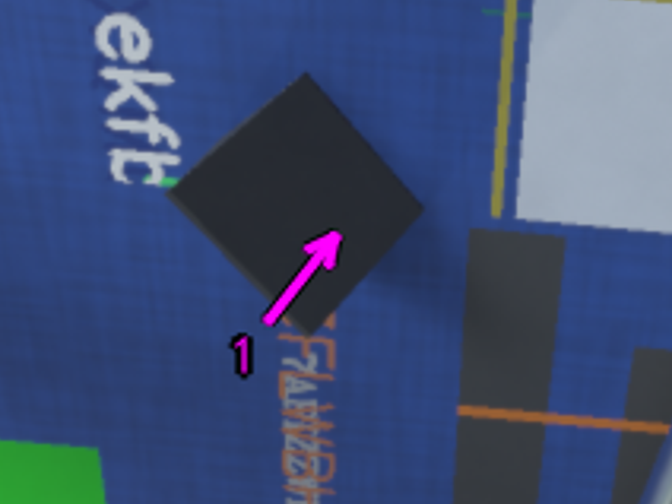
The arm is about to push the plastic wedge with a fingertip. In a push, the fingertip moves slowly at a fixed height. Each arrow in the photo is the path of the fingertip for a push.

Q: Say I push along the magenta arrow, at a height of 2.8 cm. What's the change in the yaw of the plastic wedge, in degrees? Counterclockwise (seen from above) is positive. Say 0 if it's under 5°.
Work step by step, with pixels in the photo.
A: The push goes from [268, 320] to [334, 237].
In the photo, it goes mostly up.
The center of mass is at [300, 201]. Projected to the push's height, it's at [289, 217].
The push's line passes right of the center of mass.
Pushing up, right of the center of mass, turns it counterclockwise.
Answer: 43
